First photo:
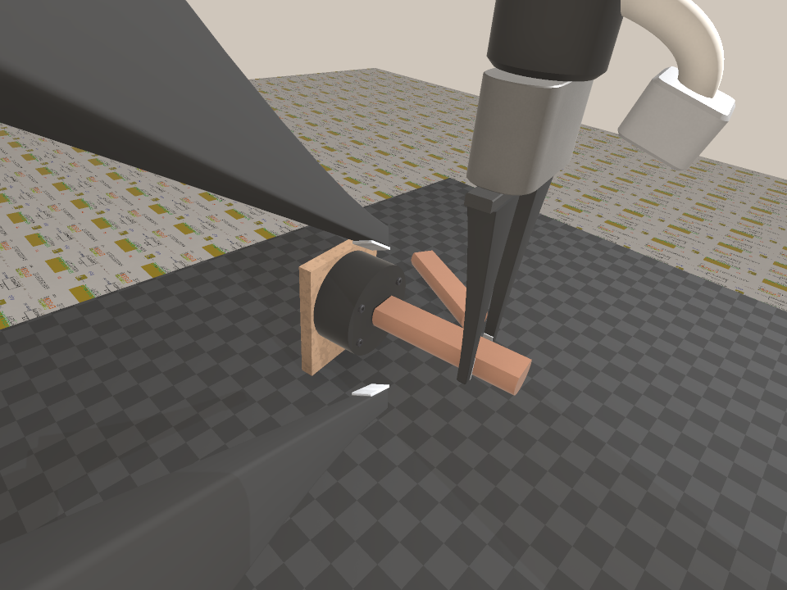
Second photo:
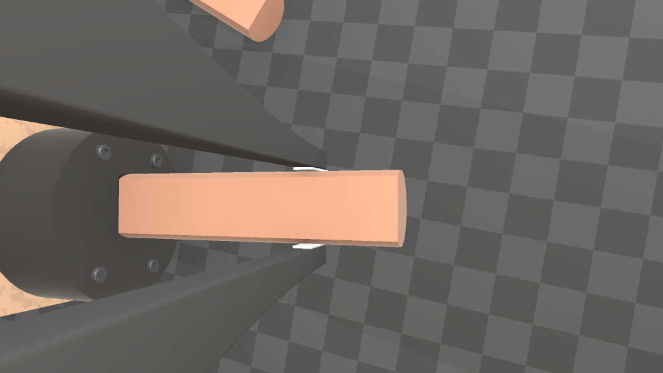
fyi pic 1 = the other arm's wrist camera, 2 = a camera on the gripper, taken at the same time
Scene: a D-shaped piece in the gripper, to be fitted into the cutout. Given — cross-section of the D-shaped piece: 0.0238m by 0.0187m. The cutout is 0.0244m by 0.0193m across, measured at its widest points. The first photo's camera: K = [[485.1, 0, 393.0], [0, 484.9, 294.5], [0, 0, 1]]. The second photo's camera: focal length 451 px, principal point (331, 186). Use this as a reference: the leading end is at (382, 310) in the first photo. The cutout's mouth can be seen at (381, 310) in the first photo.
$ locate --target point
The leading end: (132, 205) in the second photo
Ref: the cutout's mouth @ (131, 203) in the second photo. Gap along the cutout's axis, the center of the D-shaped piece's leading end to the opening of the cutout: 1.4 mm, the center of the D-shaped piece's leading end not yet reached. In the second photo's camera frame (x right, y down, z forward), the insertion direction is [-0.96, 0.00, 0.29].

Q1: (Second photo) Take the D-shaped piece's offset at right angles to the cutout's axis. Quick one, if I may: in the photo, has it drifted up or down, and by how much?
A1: Down, 0.7 mm

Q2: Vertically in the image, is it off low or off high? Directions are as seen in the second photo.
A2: Low

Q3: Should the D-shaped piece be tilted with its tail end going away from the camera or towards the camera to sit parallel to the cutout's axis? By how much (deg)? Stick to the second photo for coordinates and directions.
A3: 0°

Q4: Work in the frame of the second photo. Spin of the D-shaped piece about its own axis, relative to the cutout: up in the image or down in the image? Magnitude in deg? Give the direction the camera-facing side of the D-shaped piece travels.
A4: Down, 1°

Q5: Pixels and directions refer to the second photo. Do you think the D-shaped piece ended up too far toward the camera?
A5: Yes

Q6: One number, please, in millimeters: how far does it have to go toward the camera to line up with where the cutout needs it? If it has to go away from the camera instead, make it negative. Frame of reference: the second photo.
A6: -1.1 mm

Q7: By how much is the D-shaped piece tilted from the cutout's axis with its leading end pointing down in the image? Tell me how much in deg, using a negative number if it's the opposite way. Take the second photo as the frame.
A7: 0

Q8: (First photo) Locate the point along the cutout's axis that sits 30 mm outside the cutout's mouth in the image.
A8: (419, 328)

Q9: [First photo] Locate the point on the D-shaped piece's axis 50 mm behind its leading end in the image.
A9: (447, 341)

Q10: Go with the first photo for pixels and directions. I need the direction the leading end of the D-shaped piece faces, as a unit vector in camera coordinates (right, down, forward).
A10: [-0.82, -0.38, 0.42]

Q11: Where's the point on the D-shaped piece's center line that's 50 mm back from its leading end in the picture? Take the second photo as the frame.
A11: (253, 206)

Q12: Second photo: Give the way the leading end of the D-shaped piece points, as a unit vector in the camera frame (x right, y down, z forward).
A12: [-0.96, 0.00, 0.29]

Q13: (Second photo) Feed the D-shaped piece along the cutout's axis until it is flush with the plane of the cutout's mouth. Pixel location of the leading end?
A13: (129, 205)

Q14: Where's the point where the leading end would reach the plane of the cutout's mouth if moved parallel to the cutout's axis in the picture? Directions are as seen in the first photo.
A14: (381, 309)
